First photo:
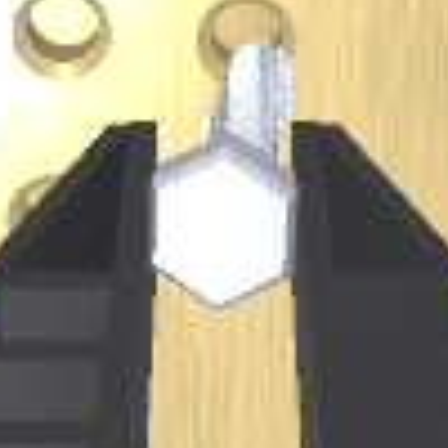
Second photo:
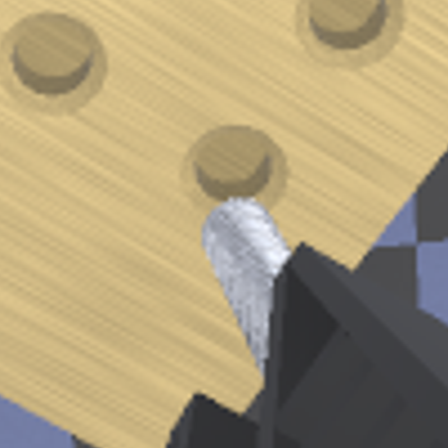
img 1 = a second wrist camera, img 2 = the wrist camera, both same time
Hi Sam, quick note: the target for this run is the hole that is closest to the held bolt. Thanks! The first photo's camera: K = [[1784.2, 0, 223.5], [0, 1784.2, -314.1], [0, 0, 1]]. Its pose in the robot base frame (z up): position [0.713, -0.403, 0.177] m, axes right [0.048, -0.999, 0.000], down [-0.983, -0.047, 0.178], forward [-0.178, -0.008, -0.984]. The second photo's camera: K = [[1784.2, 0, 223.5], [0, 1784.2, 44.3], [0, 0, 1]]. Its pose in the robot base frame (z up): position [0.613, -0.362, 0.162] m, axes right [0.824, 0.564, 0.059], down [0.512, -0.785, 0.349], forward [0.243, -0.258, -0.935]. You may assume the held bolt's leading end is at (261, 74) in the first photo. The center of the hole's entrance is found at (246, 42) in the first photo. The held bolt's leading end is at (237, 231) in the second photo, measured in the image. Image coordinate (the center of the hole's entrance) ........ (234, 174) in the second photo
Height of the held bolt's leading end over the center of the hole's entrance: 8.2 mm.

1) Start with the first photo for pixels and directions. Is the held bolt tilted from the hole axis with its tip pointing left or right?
right

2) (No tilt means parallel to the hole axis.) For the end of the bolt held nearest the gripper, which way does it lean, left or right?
left

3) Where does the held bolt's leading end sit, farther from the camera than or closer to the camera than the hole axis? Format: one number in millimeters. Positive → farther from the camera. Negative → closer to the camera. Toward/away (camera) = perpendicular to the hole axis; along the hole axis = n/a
-0.3

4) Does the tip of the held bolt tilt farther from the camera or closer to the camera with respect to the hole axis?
farther

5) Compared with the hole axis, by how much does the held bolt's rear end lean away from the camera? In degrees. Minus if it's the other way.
-7
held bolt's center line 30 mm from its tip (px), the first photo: (229, 198)
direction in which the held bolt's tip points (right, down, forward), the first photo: [0.09, -0.06, 0.99]
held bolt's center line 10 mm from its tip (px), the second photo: (266, 289)
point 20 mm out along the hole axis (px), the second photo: (252, 290)
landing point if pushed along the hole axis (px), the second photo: (230, 187)
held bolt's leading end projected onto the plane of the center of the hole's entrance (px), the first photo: (259, 38)

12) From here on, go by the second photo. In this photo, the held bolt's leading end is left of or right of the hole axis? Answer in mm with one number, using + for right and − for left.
-0.4
